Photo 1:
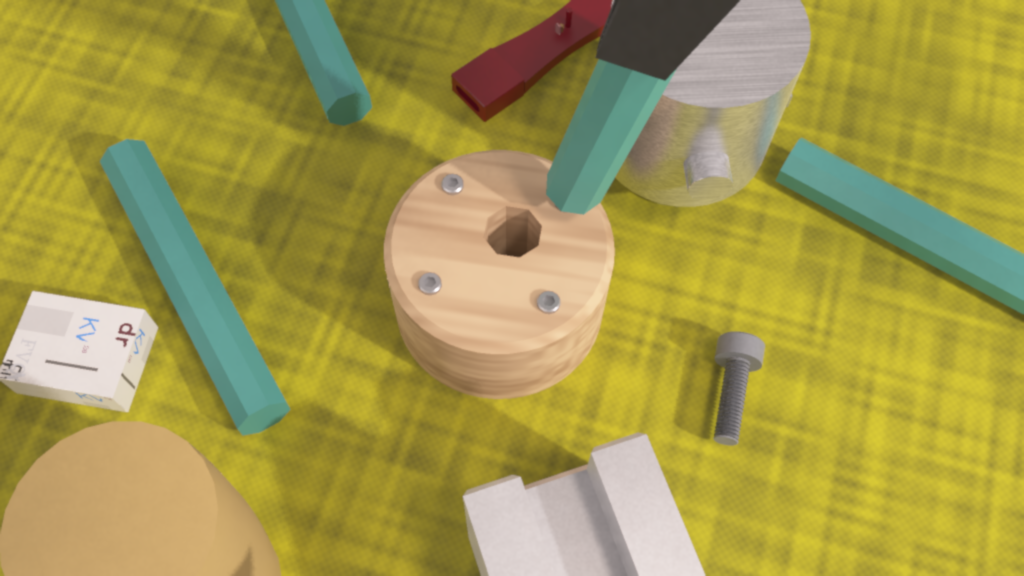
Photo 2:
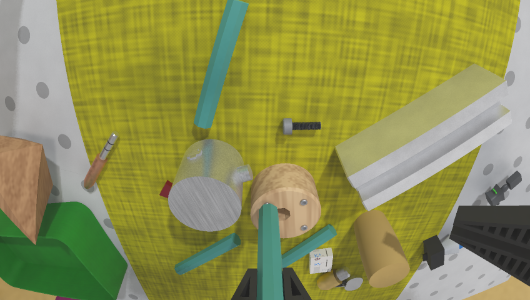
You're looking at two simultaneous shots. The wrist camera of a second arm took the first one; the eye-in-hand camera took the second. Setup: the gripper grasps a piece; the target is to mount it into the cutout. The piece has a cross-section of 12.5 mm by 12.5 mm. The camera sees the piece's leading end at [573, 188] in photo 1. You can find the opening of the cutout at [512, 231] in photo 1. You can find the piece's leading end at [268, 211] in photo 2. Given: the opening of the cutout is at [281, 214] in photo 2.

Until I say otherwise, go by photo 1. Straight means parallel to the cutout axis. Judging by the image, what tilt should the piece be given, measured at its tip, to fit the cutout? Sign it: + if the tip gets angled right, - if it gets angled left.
10.6°

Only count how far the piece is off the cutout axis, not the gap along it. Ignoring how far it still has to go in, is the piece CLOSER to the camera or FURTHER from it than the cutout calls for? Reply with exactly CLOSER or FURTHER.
FURTHER

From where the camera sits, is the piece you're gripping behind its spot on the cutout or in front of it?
Behind

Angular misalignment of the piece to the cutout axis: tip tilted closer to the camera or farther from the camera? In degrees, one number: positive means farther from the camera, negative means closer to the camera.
1.0

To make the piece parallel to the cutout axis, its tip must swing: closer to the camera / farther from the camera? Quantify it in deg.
Closer, 1.0°

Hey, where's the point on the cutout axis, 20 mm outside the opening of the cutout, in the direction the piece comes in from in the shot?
[513, 186]

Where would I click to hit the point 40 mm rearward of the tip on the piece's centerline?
[625, 86]

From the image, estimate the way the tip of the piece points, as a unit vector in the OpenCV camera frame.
[-0.19, 0.40, 0.90]

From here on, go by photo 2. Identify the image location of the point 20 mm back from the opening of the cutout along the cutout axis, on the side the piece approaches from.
[283, 234]

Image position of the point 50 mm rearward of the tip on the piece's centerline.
[269, 261]

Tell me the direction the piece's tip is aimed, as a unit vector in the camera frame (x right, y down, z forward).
[0.00, -0.36, 0.93]

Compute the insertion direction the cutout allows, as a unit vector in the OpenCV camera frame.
[-0.02, -0.52, 0.85]

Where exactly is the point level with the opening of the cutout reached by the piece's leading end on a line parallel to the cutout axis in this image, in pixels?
[268, 203]

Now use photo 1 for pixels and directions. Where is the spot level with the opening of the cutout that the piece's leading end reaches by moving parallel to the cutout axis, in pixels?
[571, 207]
